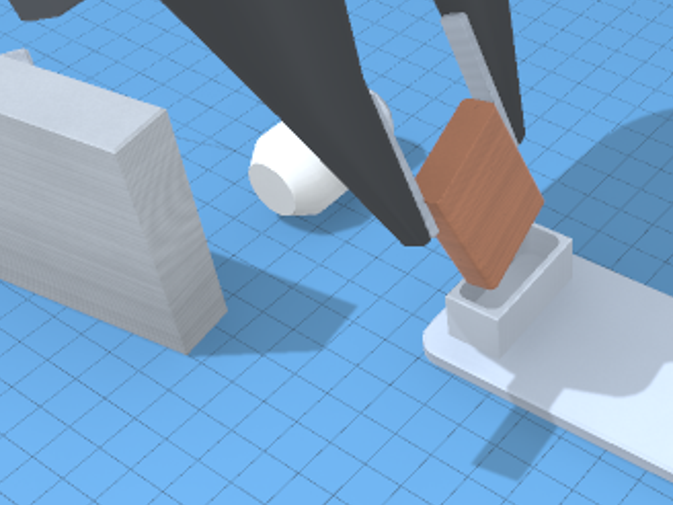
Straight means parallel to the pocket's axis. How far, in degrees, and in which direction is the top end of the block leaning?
18.0° to the left
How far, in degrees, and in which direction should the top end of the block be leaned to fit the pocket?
18.0° to the right
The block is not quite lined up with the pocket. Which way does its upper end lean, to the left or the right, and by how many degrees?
To the left, 18.0°
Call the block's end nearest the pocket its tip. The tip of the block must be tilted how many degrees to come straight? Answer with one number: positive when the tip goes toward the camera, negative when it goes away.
+11.1°
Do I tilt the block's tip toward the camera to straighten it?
Yes.
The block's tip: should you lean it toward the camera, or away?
toward
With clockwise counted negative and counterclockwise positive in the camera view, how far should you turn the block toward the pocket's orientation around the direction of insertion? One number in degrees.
-3.1°
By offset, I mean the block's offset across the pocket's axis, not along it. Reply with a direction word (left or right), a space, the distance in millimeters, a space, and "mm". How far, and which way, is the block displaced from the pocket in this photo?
left 0.9 mm
